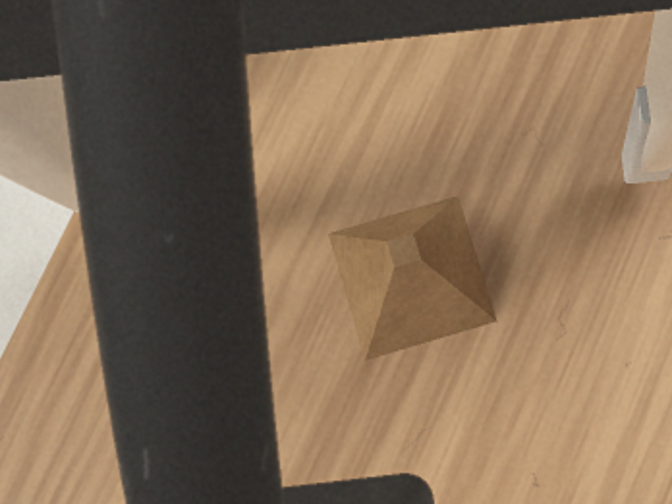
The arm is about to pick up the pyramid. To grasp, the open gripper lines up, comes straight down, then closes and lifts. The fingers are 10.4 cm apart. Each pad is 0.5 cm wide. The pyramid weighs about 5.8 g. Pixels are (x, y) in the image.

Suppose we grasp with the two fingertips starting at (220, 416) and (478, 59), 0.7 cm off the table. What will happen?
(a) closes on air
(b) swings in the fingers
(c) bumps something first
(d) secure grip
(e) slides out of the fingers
e
